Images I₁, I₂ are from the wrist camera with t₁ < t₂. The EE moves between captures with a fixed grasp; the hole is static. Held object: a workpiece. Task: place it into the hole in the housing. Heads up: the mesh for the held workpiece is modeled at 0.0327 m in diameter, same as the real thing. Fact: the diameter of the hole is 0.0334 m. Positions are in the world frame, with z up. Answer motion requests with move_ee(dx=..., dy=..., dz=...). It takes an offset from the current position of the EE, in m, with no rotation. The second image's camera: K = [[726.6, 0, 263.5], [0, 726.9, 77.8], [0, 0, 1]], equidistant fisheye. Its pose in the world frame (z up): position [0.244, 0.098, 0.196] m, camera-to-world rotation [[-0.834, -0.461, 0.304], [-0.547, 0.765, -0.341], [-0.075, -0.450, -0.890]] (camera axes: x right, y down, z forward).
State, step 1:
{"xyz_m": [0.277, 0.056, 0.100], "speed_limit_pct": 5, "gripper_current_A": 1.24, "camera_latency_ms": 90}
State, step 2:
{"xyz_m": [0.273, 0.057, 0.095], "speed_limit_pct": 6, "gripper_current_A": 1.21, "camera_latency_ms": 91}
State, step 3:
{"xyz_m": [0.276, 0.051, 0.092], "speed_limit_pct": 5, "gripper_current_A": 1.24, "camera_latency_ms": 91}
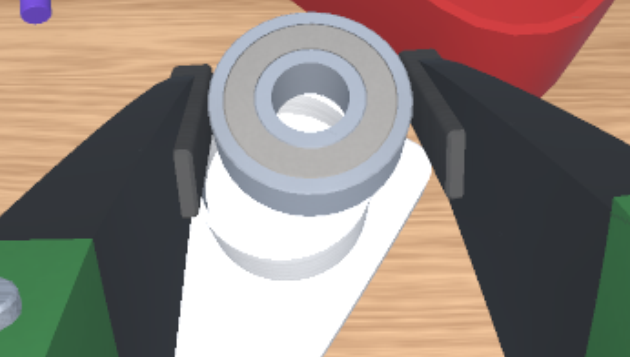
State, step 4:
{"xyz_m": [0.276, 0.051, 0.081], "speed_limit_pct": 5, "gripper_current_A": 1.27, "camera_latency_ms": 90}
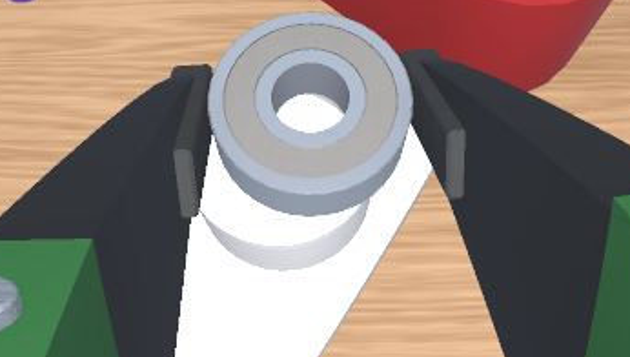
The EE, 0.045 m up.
move_ee(dx=0.000, dy=0.000, dz=0.045)
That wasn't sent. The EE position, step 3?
[0.276, 0.051, 0.092]
